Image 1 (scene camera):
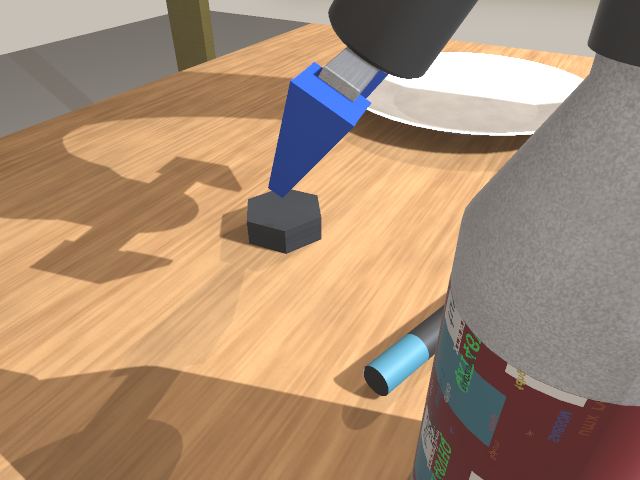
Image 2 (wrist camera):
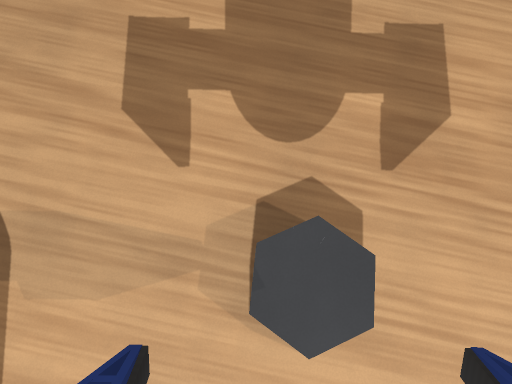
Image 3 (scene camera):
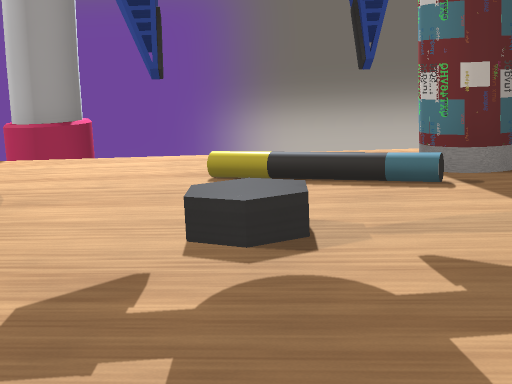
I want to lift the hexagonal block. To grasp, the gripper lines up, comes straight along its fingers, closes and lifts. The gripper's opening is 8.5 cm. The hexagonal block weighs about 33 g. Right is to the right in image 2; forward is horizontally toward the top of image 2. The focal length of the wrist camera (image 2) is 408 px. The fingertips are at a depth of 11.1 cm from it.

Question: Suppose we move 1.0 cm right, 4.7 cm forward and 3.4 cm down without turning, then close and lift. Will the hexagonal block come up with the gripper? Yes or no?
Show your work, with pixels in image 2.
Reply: Open fingertips: (205, 214) and (426, 217)
Their height above the table: 3.1 cm
Way in: clear.
Between the pads: nothing. They close 1.3 cm short of it.
Answer: No

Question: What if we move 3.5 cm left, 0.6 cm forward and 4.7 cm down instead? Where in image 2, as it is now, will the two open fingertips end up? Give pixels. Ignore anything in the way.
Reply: (85, 327) and (307, 329)

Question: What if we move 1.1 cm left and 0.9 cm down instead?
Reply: (118, 355) and (409, 357)

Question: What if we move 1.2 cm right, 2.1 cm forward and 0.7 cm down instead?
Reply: (199, 281) and (480, 285)

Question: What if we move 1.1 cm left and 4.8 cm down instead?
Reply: (149, 342) and (371, 344)

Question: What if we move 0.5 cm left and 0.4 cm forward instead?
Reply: (132, 344) and (442, 346)
